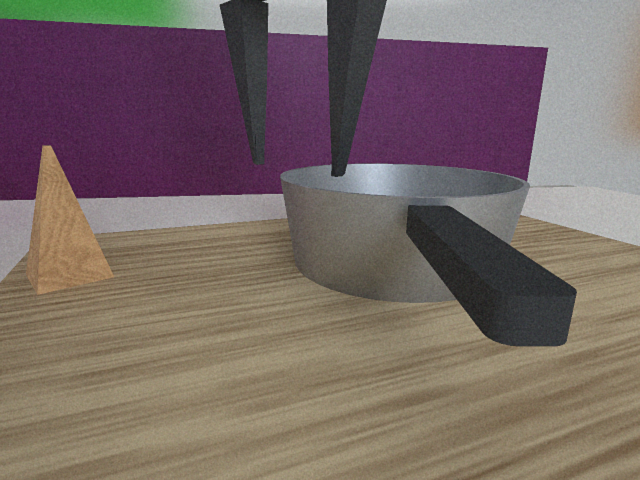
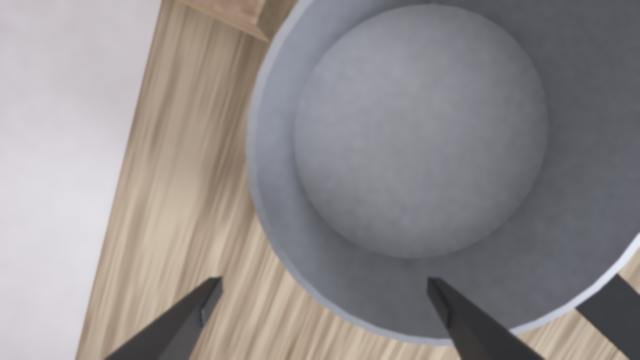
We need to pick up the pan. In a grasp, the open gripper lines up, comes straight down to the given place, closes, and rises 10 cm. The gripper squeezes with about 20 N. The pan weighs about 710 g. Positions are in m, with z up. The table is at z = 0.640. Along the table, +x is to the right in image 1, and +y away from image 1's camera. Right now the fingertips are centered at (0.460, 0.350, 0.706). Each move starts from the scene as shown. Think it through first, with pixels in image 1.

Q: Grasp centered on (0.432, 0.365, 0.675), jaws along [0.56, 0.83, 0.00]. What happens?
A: Open fingertips: (217, 216) and (292, 198)
Their height above the table: 0.035 m
Way in: clear.
Between the pads: nothing. They close 0.009 m to the side of it.
Answer: The fingers miss it, and close on air.

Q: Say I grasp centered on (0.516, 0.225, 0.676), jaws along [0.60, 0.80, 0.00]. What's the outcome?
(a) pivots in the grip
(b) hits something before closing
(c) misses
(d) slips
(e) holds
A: Open fingertips: (357, 310) and (442, 252)
Their height above the table: 0.036 m
Way in: a finger hits the pan at (443, 197).
Answer: b

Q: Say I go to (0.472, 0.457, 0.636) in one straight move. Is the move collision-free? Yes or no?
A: Path of the gripper's tip: (294, 169) to (313, 226)
Height above the table: 0.066 m to -0.004 m
After 0.103 m, a finger hits the pan at (344, 226).
Answer: No

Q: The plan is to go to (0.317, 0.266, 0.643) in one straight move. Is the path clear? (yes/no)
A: Path of the gripper's tip: (294, 169) to (26, 299)
Height above the table: 0.066 m to 0.003 m
After 0.024 m, a finger hits the pan at (300, 189).
Answer: no
